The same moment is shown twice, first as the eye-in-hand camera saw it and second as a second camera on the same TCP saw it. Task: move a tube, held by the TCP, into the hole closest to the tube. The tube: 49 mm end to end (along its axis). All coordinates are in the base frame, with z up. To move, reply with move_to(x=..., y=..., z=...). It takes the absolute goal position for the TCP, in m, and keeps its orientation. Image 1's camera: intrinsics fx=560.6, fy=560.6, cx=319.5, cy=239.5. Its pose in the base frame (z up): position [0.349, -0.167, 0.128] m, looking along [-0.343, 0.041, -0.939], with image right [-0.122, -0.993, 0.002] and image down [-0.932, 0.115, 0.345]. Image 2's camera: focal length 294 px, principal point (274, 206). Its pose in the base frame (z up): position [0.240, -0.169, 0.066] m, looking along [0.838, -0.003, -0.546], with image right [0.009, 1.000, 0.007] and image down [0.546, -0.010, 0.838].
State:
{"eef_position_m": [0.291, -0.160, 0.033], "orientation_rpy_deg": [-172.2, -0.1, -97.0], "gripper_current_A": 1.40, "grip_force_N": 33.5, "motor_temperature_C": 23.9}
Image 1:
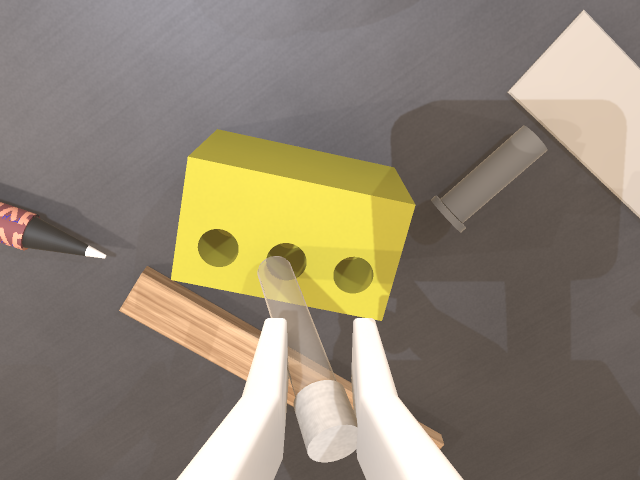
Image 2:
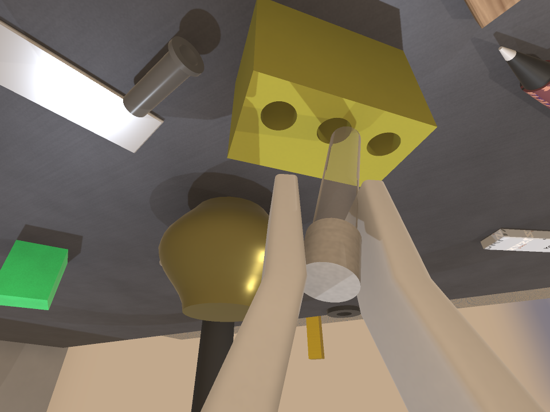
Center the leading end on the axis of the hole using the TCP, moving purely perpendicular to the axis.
move_to(x=0.291, y=-0.163, z=0.033)

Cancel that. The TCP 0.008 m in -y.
move_to(x=0.291, y=-0.168, z=0.033)

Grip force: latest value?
33.5 N
